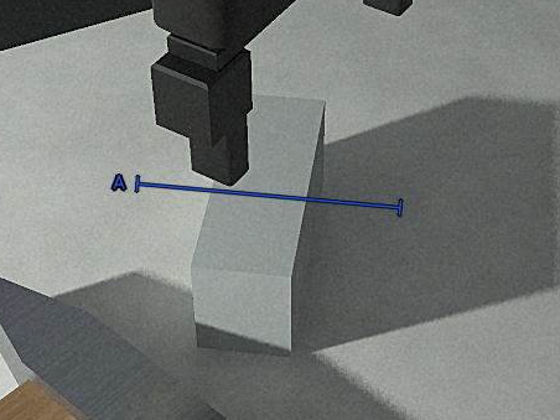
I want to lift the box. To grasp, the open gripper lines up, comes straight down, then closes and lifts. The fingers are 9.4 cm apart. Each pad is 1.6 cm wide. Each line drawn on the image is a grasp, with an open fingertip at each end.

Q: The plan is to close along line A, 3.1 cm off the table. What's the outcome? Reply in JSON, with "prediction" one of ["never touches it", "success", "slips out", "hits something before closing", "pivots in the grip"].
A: {"prediction": "success"}
